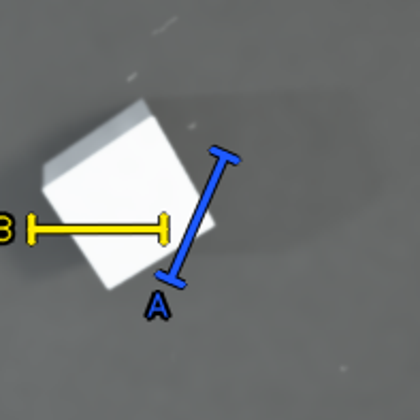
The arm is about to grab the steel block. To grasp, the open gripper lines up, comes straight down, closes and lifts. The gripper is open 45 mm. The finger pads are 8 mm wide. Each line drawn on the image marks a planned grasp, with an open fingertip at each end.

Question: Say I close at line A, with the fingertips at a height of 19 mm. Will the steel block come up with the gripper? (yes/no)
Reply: no
